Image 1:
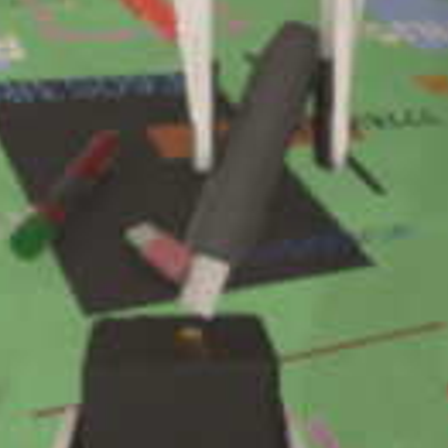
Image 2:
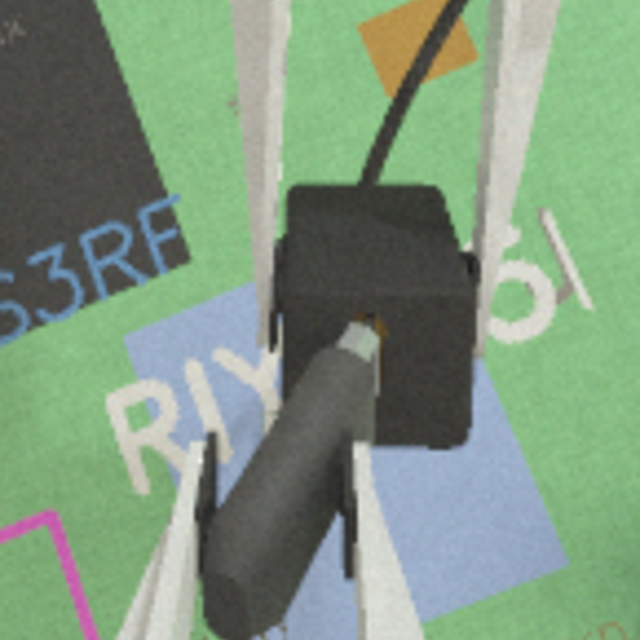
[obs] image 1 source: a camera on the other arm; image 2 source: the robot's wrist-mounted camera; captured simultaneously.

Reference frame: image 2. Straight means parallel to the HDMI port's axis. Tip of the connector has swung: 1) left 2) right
2
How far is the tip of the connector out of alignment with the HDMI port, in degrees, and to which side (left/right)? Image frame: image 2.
23.4 degrees, right
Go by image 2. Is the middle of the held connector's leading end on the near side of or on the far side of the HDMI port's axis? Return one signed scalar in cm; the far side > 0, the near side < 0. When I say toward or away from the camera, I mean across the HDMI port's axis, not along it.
-0.18
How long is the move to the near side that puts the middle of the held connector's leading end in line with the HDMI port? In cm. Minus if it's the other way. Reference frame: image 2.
-0.18
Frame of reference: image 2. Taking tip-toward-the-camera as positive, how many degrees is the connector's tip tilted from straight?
9.1 degrees
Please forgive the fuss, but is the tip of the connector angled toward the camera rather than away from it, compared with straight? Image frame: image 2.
Yes
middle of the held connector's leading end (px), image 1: [192, 309]
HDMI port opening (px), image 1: [187, 342]
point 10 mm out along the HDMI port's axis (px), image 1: [186, 283]
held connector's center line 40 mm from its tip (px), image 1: [279, 83]
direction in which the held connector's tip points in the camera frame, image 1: [-0.36, 0.93, -0.11]
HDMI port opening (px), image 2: [369, 353]
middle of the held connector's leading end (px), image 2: [366, 361]
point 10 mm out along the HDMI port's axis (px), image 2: [372, 384]
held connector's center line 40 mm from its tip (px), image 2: [258, 551]
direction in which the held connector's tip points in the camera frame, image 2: [0.38, -0.43, 0.82]
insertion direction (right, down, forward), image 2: [0.00, -0.28, 0.96]
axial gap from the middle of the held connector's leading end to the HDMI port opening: 0.61 cm
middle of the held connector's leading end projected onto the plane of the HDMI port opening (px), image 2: [364, 343]
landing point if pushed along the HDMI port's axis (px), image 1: [193, 346]
